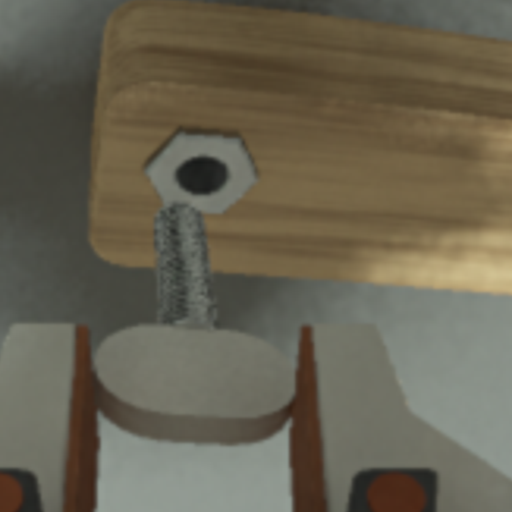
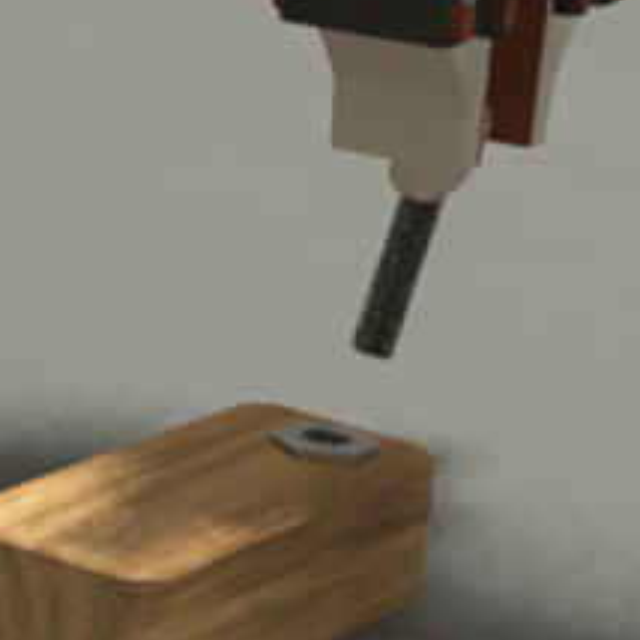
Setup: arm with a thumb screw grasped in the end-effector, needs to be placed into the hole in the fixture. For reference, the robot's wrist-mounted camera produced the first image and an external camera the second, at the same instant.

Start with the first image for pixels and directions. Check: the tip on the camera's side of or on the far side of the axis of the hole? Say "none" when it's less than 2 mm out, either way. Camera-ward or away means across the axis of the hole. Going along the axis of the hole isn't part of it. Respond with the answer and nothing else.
Camera's side
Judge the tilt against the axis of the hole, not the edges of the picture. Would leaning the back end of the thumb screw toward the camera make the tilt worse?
Yes
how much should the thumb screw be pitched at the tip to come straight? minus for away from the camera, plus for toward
+12.6°
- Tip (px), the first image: [178, 222]
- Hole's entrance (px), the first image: [202, 177]
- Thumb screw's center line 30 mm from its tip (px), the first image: [194, 385]
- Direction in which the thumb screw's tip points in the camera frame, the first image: [-0.06, -0.63, 0.78]
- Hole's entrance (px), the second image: [326, 436]
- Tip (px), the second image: [371, 350]
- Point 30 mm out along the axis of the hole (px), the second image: [349, 216]
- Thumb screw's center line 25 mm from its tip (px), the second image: [428, 179]
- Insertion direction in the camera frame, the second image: [-0.09, 0.98, 0.17]
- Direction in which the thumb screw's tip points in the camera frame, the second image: [-0.28, 0.92, 0.27]
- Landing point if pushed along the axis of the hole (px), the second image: [362, 436]
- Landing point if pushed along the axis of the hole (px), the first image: [174, 155]
